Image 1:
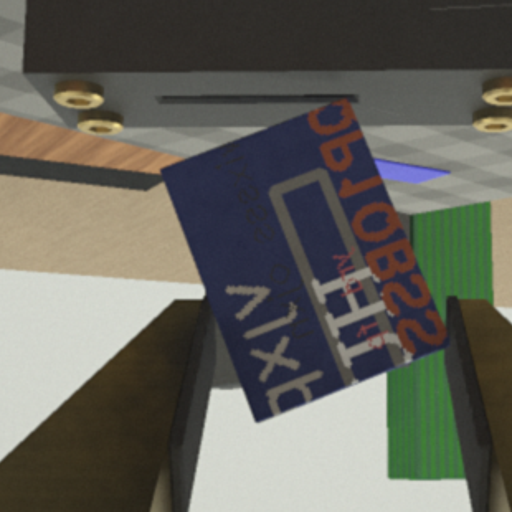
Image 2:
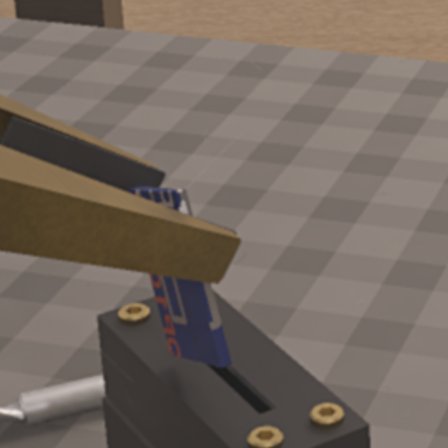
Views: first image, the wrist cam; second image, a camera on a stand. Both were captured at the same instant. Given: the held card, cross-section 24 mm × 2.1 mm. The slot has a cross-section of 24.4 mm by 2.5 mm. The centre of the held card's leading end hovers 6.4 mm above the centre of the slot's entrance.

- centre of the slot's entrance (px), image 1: (257, 99)
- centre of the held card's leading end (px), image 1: (254, 134)
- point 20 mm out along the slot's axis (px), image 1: (255, 255)
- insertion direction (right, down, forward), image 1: [0.00, -0.98, 0.20]
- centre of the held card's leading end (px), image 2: (200, 359)
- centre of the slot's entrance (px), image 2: (233, 379)
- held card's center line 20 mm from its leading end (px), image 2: (172, 253)
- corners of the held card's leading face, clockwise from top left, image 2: (170, 355), (181, 351), (232, 364), (221, 368)
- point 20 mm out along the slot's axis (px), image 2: (227, 284)
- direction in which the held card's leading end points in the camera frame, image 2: [0.23, 0.96, 0.14]
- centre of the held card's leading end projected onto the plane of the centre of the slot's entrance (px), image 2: (202, 389)
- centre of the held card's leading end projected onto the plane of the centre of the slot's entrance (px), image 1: (254, 83)

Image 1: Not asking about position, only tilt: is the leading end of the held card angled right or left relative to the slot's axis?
left

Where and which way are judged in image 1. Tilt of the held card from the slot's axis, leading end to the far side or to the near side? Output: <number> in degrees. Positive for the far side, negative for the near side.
3.4

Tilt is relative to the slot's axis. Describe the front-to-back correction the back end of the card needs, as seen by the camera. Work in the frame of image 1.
Leaning away from the camera

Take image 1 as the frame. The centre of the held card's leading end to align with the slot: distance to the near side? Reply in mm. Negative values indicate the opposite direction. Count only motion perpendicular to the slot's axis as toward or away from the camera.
-6.2

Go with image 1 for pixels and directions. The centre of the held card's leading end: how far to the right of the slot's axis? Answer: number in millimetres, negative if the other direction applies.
-0.3

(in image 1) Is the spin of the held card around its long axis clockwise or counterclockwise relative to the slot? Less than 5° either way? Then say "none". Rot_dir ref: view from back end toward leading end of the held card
none

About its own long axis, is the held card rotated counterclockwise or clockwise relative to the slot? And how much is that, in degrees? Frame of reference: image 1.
1.4° clockwise
